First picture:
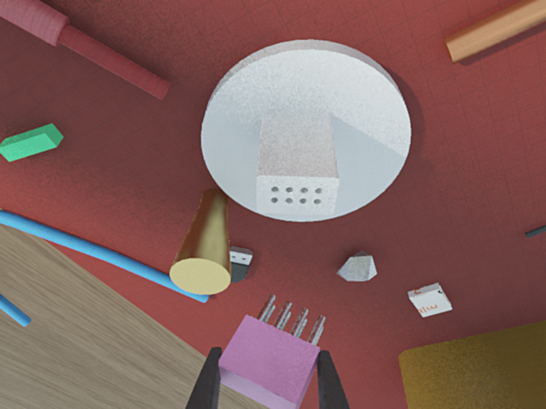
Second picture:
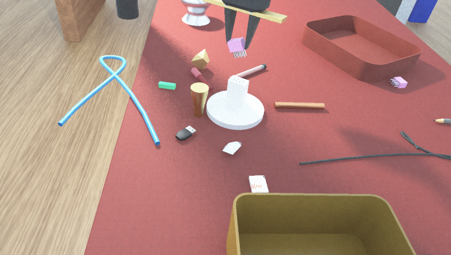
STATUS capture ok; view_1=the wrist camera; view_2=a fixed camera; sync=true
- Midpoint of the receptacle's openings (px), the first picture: x=296, y=196
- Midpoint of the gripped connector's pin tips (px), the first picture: x=296, y=311
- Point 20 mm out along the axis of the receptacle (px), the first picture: x=297, y=239
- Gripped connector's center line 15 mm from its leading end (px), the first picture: x=273, y=356
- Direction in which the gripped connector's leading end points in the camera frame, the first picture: [0.44, -0.63, 0.64]
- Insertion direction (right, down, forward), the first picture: [0.03, -0.69, 0.72]
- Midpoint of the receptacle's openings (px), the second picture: x=238, y=80
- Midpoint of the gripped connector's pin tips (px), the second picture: x=240, y=56
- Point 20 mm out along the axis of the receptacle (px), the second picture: x=240, y=68
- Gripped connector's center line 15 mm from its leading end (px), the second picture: x=237, y=46
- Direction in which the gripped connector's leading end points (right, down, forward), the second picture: [0.29, 0.83, 0.48]
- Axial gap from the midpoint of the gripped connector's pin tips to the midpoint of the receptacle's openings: 42.4 mm
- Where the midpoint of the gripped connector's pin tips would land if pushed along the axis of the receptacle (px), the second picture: x=237, y=82
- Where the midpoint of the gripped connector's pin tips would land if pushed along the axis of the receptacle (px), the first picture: x=295, y=207

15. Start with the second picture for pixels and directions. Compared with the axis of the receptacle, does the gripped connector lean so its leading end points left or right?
Right

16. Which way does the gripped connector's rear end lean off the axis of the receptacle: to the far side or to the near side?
Far side

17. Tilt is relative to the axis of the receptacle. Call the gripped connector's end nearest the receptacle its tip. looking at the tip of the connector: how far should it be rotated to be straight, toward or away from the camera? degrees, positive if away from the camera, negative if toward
+8°

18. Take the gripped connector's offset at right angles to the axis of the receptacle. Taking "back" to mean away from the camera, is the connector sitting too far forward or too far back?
too far forward
